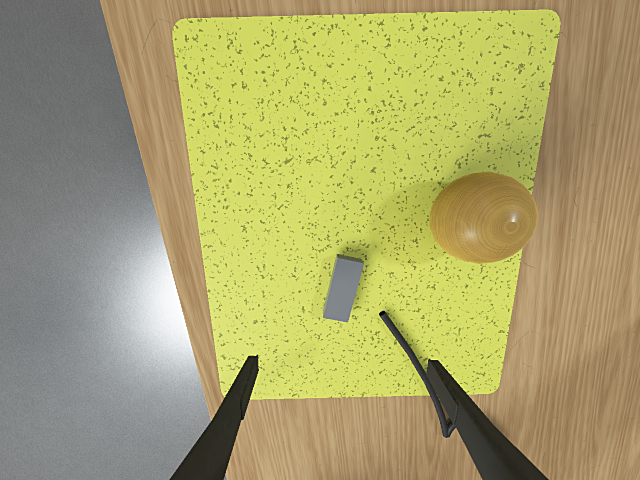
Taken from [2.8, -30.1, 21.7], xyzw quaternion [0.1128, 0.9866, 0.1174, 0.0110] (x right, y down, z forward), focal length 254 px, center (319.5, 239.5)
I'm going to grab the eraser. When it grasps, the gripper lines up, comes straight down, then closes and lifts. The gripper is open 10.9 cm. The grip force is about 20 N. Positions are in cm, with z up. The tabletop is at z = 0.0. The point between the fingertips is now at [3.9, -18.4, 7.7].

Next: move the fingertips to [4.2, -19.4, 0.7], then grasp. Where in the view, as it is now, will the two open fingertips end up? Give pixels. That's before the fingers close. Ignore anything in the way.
[270, 298] and [390, 301]

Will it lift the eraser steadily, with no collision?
Yes.
